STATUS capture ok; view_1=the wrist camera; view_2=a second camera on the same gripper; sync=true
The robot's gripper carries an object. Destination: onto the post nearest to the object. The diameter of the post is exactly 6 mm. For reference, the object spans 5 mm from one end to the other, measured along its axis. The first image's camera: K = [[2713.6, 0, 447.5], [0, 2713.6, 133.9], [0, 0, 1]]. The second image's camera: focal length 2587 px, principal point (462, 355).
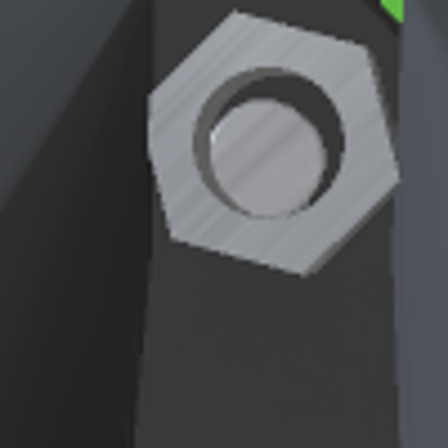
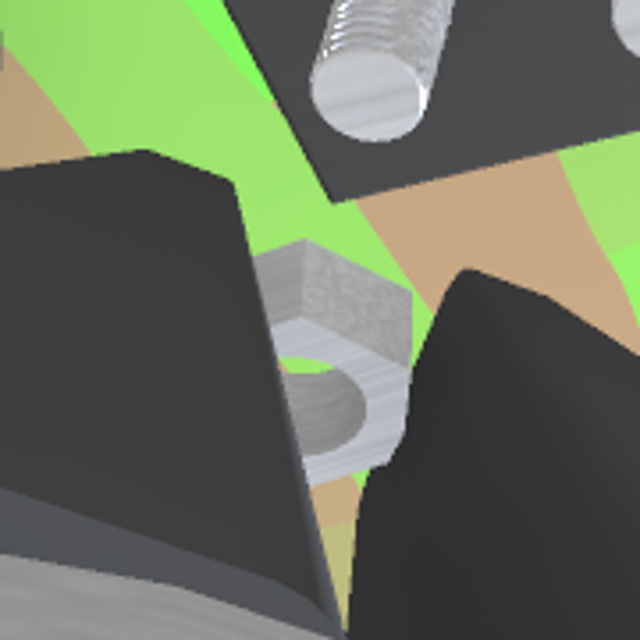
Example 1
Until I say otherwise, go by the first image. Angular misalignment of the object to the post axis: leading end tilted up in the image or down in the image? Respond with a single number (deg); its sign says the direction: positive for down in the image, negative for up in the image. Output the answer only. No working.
0

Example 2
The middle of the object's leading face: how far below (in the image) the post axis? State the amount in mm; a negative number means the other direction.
0.0

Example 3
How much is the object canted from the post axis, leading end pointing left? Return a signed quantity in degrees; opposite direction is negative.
-9
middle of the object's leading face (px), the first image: (282, 147)
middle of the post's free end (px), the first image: (264, 160)
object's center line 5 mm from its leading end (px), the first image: (268, 143)
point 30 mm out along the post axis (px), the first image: (298, 136)
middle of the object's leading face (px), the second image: (299, 324)
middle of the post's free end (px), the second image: (367, 96)
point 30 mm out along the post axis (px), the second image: (240, 529)
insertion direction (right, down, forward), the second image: [0.15, -0.66, 0.74]
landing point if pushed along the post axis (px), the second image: (367, 96)
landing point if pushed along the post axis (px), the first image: (265, 159)
